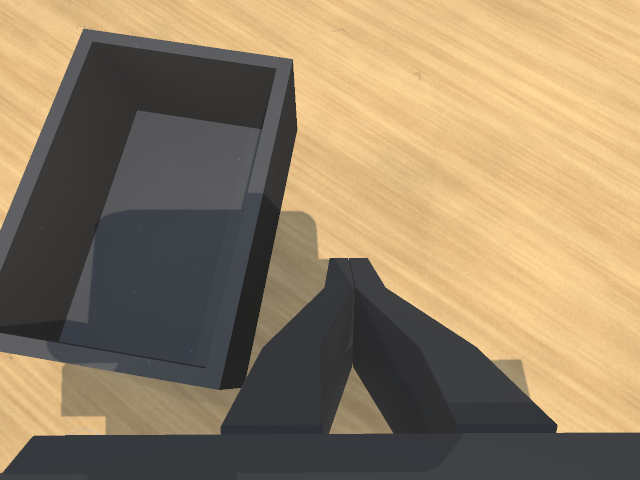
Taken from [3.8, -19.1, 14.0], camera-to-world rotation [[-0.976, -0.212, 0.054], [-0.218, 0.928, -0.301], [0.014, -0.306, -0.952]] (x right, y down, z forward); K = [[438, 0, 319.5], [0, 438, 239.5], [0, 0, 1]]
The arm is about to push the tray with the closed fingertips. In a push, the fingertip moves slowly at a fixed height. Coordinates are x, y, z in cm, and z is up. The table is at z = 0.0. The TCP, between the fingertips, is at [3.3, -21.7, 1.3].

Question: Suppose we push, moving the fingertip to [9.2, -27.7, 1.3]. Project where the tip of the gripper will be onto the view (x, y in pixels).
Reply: [215, 88]

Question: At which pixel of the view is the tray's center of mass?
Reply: [169, 216]

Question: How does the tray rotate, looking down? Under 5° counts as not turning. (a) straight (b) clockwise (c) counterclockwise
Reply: c
